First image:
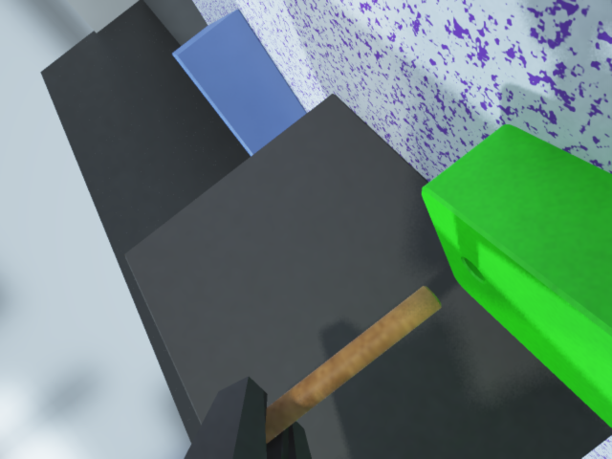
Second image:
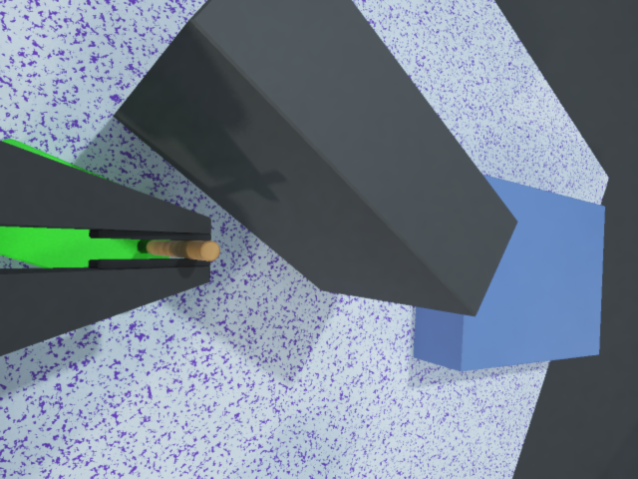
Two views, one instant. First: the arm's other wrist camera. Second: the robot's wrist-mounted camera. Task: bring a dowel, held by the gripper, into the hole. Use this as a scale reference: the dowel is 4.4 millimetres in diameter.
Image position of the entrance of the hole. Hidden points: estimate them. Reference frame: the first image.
[473, 270]
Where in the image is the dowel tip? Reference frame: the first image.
[433, 295]
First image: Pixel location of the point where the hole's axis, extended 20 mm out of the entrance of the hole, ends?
[374, 346]
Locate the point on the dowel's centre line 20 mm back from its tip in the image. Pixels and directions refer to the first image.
[335, 371]
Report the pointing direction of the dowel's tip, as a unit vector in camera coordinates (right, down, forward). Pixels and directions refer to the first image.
[0.79, -0.61, 0.01]
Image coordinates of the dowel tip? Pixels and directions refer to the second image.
[153, 247]
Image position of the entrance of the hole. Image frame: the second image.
[145, 245]
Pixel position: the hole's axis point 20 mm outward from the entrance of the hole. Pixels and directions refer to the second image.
[162, 246]
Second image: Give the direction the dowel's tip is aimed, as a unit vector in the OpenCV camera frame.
[-0.56, 0.00, 0.83]
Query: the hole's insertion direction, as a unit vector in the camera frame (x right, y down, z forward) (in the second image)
[-0.56, 0.00, 0.83]
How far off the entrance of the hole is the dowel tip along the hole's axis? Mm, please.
7.5 mm
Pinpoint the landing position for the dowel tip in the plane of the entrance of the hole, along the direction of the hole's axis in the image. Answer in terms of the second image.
[147, 247]
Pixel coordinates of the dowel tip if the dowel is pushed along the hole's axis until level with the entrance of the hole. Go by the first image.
[470, 267]
